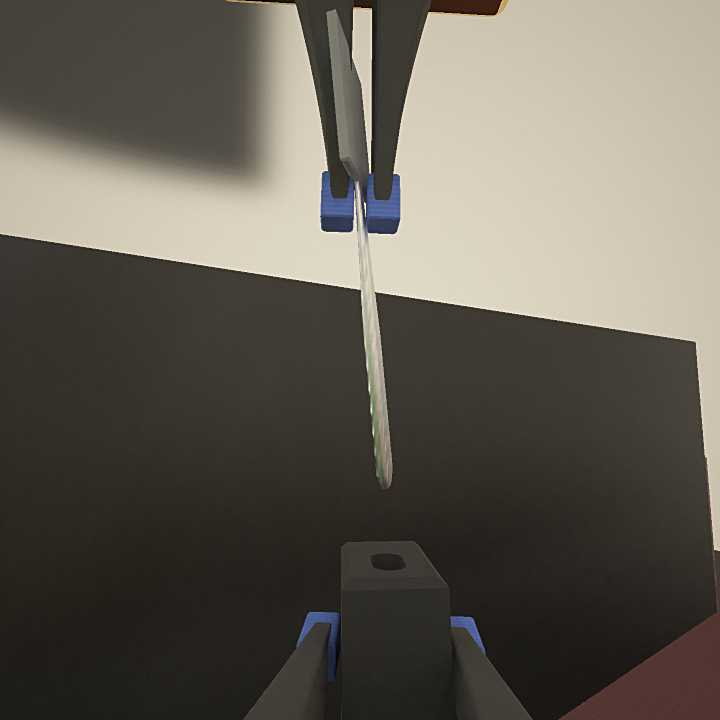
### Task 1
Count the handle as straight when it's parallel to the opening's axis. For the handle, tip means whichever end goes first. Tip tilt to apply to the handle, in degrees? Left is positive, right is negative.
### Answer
+4°

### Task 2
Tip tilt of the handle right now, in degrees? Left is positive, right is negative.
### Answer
-4°

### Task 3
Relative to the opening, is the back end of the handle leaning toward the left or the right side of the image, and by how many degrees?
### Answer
Toward the left side, 4 degrees

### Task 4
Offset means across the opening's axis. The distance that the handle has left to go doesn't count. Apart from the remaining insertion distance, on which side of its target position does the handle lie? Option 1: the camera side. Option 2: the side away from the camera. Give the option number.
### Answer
2

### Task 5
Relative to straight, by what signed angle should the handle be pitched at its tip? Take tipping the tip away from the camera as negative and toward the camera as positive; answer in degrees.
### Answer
+8°

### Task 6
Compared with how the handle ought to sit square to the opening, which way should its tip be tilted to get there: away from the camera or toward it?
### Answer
Toward it
